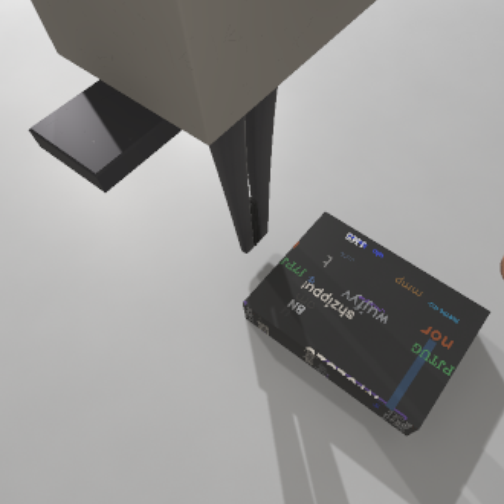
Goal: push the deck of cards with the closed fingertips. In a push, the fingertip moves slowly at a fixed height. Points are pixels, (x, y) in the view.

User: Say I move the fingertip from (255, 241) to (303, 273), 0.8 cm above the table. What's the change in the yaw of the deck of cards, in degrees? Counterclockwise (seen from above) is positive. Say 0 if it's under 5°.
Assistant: 0
